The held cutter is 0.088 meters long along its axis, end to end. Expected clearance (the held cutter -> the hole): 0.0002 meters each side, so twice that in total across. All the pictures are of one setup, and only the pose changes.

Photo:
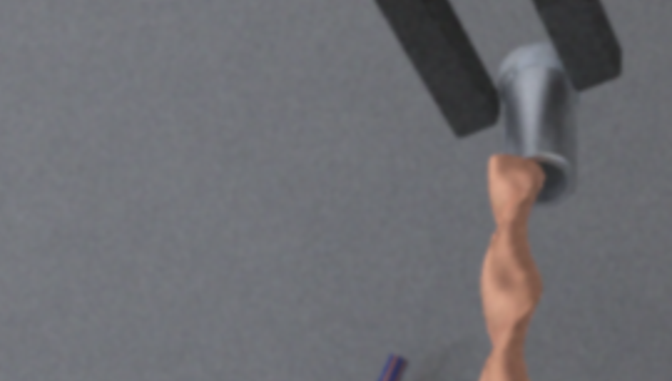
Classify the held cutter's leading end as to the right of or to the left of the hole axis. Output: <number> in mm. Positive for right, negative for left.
-4

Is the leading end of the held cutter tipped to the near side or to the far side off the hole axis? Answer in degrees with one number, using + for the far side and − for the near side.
0

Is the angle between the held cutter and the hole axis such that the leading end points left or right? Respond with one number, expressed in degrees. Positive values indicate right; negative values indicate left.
0

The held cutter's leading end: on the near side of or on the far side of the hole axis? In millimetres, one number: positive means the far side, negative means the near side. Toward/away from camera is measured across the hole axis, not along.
-4
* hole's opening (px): (539,182)
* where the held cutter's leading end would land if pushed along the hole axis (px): (517,163)
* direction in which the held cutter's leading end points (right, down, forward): [0.03, -0.82, 0.57]
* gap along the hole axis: 1 mm

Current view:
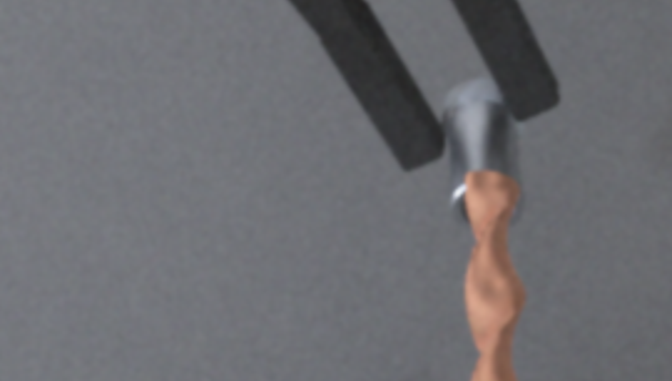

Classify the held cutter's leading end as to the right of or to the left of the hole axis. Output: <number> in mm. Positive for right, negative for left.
1

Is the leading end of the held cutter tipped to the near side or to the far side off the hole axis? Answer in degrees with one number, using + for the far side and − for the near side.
0

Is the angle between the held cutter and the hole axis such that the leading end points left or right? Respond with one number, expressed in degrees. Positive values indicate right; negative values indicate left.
1

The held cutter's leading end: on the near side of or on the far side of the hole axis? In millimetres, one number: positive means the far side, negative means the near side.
-9
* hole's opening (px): (487,208)
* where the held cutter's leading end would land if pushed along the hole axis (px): (491,171)
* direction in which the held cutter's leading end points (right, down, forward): [-0.03, -0.78, 0.62]
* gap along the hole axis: 3 mm

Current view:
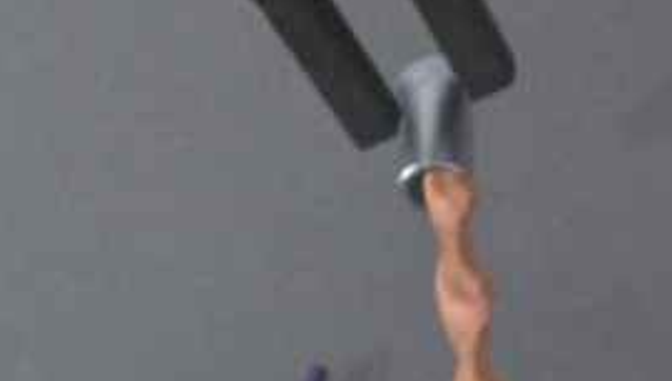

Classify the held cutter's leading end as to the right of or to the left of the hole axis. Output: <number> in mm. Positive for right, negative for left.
3

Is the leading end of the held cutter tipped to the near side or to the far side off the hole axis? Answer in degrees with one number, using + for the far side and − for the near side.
3

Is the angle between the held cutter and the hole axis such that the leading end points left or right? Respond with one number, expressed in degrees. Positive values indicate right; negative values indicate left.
-7

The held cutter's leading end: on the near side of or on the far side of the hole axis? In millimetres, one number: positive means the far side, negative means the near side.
-5
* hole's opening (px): (435,191)
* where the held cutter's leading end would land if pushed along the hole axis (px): (451,170)
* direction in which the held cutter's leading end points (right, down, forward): [-0.14, -0.78, 0.61]
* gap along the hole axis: 3 mm
